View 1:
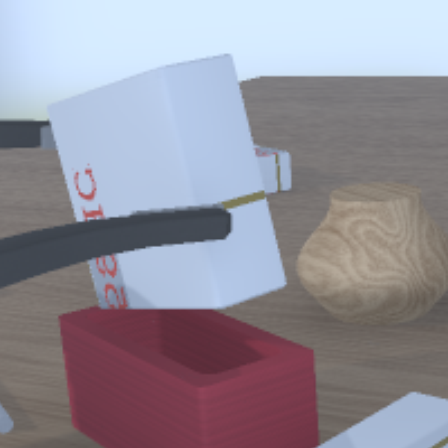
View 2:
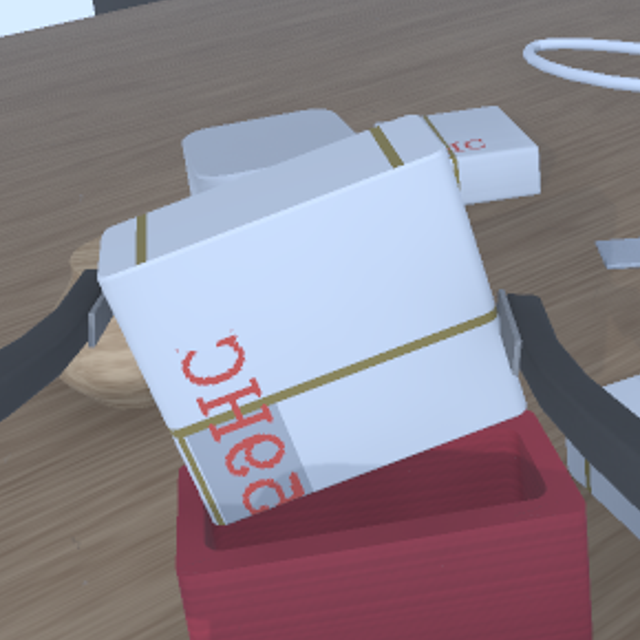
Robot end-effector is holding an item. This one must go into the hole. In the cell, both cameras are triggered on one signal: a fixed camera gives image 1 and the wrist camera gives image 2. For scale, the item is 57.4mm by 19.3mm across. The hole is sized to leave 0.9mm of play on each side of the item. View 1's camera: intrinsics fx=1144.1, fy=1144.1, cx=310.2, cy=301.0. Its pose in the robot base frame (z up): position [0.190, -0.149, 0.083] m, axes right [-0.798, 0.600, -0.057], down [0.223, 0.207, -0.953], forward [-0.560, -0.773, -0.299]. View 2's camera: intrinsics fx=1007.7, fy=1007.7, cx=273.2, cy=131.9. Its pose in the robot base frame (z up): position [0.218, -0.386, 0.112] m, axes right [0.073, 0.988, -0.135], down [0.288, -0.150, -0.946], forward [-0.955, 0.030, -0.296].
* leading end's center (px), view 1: [187, 298]
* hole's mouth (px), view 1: [178, 332]
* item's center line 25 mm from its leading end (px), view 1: [161, 194]
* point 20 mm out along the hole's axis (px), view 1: [170, 250]
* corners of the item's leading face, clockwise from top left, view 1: [99, 309], [161, 289], [288, 286], [220, 309]
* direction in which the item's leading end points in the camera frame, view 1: [0.23, 0.96, 0.16]
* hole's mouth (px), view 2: [368, 485]
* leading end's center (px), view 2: [361, 437]
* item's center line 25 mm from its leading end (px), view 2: [317, 324]
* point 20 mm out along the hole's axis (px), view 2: [356, 387]
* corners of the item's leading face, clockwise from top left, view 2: [210, 460], [493, 354], [527, 412], [217, 528]
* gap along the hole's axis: 0.77 cm
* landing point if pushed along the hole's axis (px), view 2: [366, 473]
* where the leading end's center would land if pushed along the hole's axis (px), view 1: [190, 329]
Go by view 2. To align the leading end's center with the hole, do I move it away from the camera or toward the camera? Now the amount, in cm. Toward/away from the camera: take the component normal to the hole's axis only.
0.34 cm toward
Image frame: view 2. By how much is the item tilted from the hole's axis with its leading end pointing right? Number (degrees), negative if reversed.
12
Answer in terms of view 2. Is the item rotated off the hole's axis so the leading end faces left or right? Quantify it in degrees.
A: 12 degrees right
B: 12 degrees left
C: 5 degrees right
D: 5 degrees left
A
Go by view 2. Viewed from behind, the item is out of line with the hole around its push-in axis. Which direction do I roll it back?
Clockwise
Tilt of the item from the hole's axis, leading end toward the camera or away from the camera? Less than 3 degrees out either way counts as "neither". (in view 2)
away
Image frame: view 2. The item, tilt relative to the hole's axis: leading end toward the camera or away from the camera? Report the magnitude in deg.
4 degrees away
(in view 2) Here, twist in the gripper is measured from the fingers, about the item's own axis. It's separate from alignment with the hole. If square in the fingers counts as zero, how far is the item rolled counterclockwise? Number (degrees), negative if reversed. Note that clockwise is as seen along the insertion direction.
13
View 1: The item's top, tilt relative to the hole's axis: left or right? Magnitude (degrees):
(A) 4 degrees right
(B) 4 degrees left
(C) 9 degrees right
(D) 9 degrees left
D
